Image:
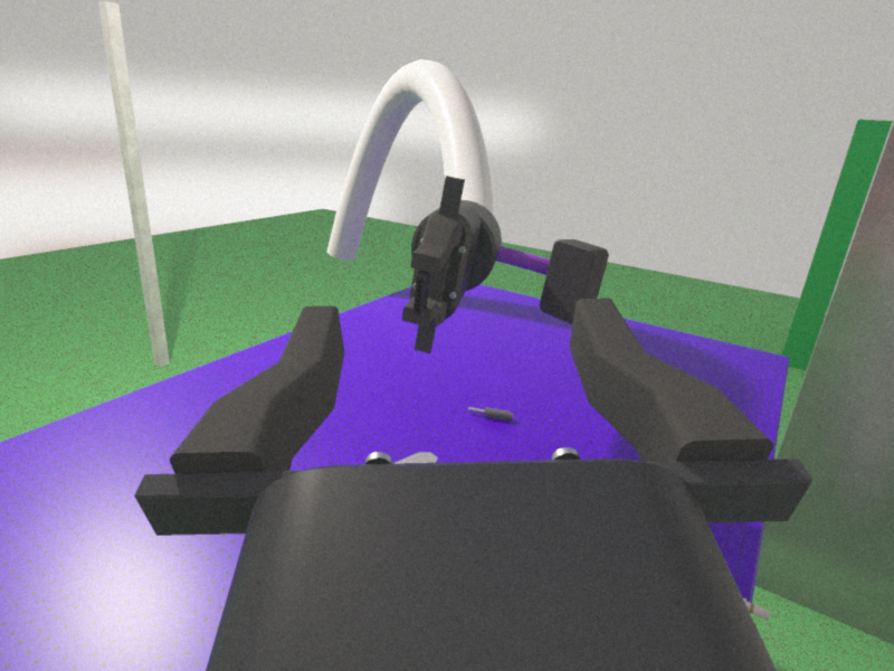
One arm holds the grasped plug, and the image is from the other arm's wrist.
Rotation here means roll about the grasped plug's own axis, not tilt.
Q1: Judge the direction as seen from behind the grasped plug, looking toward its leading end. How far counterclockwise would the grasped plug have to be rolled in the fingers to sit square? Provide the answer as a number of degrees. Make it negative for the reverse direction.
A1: 4

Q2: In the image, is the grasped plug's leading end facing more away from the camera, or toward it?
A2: Toward

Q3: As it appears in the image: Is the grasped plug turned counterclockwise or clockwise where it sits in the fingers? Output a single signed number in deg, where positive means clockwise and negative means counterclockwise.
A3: -4
